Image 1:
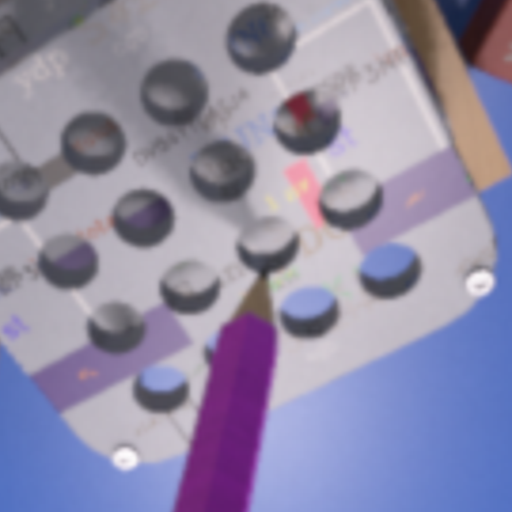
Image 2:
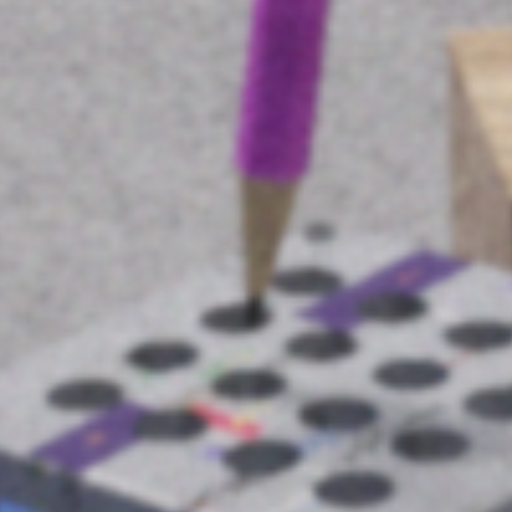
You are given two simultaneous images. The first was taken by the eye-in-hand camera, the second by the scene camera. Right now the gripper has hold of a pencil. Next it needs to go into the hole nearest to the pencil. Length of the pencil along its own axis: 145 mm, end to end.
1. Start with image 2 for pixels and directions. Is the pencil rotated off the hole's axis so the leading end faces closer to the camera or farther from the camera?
Closer
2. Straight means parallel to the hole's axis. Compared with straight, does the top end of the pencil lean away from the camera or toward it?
away
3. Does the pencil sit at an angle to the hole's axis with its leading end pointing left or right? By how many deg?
Left, 8 deg
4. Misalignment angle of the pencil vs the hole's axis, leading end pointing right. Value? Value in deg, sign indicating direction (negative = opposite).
-8
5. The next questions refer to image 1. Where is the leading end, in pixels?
[264, 270]
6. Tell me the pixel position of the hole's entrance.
[267, 245]
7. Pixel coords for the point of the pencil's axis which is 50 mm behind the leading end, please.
[223, 456]
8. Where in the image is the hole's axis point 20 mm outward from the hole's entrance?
[274, 308]
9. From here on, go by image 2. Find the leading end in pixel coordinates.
[251, 332]
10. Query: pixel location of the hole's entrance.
[248, 384]
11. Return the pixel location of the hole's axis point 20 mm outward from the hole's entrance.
[243, 237]
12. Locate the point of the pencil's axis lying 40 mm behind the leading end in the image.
[288, 29]
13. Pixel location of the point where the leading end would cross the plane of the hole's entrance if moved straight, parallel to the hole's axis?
[252, 381]
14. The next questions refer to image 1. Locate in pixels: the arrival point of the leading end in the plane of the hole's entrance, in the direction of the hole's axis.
[262, 249]
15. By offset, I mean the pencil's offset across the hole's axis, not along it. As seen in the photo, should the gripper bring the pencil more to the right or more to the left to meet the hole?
It should bring it more to the right.
